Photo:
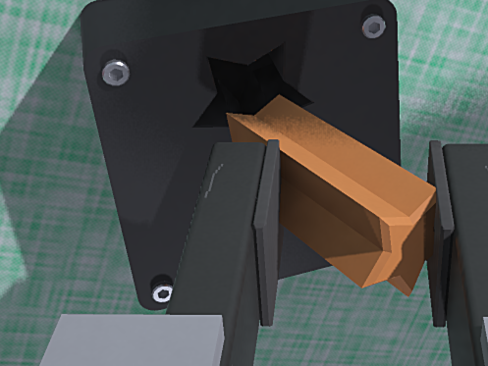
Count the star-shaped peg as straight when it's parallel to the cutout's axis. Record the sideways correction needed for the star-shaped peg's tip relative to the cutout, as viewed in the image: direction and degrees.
Right, 20°
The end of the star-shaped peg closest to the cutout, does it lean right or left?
It leans left.
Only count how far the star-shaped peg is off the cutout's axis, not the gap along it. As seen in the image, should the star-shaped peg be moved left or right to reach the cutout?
Right
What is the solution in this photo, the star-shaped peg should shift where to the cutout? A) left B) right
B
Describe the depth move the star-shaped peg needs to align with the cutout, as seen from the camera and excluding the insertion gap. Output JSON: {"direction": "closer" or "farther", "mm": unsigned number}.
{"direction": "closer", "mm": 6}
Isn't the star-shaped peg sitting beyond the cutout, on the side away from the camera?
Yes
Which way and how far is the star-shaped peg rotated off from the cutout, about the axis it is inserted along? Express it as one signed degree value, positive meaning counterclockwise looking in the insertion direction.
-3°
